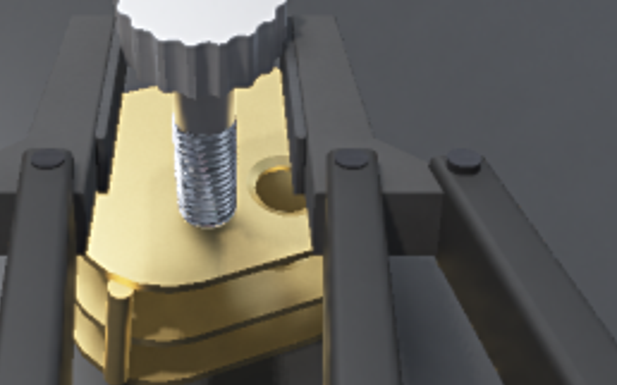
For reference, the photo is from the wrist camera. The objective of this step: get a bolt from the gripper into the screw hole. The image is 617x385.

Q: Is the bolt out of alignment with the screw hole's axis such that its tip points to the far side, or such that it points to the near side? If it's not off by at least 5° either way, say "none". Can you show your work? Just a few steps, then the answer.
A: Tip at (207, 205)
50 mm back along its center line: (201, 19)
If it were straight, that would be at (232, 13)
The difference has a component of 9.6 px to the near side
At about 3.8 px/mm, that's 9.6 / 3.8 = 2.5 mm
Its upper end leans asin(2.5 / 50) = 3° that way, so its tip points to the far side
=> none
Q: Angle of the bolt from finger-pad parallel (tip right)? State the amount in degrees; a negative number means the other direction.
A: 1
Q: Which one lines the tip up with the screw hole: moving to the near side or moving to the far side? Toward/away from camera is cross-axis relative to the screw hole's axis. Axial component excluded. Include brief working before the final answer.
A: Tip at (207, 205), screw hole at (286, 185)
Gap along the axis ≈ 1.6 mm
Pushed straight in, it lands at (206, 211)
Its miss has a component of 39.1 px to the near side
Scale that way ≈ 3.75 px/mm
Offset = 39.1 / 3.75 = 10.4 mm
=> Far side
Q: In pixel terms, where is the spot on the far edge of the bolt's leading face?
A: (211, 183)
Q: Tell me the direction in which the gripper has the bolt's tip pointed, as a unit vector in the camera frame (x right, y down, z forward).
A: [0.02, 0.74, 0.68]
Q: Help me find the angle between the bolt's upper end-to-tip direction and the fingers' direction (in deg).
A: 73°
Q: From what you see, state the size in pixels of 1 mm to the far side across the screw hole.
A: 3.6
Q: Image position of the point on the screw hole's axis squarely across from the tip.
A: (287, 179)
